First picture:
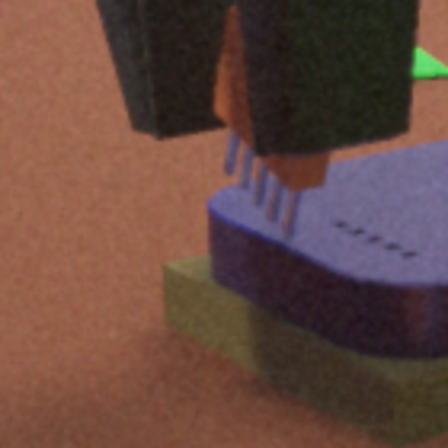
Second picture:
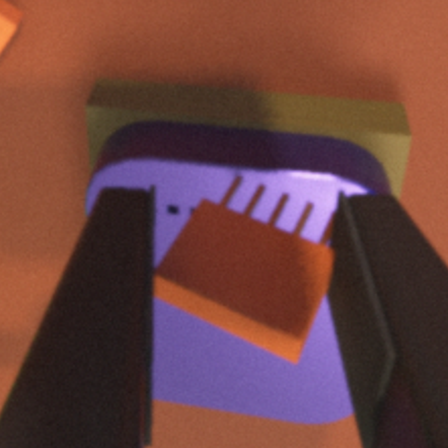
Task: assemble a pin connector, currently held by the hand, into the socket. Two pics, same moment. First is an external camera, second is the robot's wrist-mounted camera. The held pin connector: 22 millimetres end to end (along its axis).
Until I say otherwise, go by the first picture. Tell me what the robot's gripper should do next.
Swing the pin connector's rear end 11° left and 16° farther from the camera, pivoting on its leading end. Shift the pin connector 13.7 mm right and 6.5 mm closer to the camera. Then push it straight in.
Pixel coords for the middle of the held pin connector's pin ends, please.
(257, 203)
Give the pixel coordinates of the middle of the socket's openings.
(373, 239)
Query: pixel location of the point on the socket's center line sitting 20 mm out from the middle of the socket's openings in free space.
(370, 75)
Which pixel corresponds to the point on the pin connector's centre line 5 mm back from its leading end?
(263, 169)
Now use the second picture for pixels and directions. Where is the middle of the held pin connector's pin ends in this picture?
(286, 195)
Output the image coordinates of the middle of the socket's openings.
(195, 212)
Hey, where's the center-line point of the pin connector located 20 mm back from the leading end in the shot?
(230, 301)
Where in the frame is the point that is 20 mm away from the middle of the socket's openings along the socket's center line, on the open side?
(178, 326)
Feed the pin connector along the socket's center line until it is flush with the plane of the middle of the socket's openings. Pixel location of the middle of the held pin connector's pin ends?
(286, 182)
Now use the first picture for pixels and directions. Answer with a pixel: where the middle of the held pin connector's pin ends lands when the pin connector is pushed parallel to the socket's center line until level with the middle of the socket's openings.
(257, 224)
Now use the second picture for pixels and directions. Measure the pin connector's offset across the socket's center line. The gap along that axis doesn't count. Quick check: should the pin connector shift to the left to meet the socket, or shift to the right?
It should shift to the left.
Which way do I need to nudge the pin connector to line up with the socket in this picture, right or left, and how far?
Left, 12.9 mm
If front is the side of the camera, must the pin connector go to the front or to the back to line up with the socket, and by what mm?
To the back, 8.0 mm.
